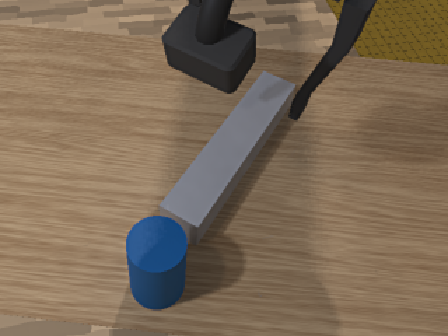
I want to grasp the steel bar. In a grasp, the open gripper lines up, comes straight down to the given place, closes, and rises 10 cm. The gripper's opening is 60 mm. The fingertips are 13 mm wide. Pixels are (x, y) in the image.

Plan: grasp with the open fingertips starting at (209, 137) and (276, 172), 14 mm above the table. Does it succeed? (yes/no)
yes
